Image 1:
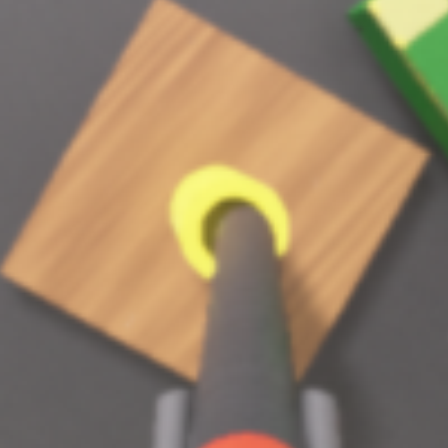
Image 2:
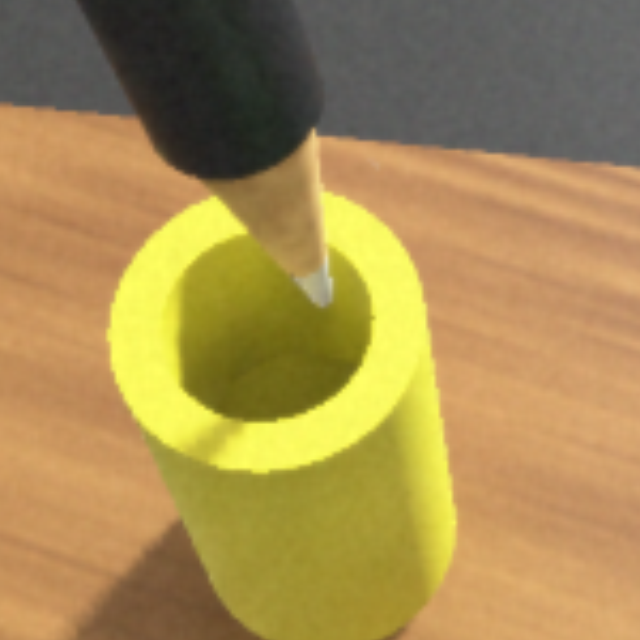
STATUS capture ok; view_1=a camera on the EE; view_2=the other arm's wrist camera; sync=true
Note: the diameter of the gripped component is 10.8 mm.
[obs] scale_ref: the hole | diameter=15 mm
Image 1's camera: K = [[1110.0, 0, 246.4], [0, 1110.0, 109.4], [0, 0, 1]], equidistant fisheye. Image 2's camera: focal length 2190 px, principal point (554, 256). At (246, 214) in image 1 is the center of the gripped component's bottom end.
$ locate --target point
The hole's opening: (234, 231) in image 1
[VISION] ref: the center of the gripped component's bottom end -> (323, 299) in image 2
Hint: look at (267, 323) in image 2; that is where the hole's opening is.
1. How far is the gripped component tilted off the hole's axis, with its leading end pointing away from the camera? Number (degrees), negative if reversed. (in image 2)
-6
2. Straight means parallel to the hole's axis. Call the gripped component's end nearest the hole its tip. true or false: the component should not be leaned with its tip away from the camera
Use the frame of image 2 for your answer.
false
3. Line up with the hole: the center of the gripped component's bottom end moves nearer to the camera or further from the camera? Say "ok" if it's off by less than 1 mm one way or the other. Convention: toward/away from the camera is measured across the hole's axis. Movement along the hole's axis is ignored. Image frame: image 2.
further
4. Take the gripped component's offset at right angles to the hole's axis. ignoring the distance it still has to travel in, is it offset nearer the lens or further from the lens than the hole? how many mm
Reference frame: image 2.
nearer the lens, 1.6 mm
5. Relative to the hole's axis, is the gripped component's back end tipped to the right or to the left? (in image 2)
left
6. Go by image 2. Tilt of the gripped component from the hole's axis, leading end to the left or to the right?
right
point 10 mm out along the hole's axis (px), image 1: (239, 236)
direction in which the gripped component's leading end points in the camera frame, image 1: [0.00, -0.08, 1.00]
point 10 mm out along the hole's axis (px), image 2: (247, 258)
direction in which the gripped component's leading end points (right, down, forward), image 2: [0.13, 0.51, 0.85]
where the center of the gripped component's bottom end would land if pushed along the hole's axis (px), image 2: (330, 327)
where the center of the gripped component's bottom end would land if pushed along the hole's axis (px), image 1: (244, 212)
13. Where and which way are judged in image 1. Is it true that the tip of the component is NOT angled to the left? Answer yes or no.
yes
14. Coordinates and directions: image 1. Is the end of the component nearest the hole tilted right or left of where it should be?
right
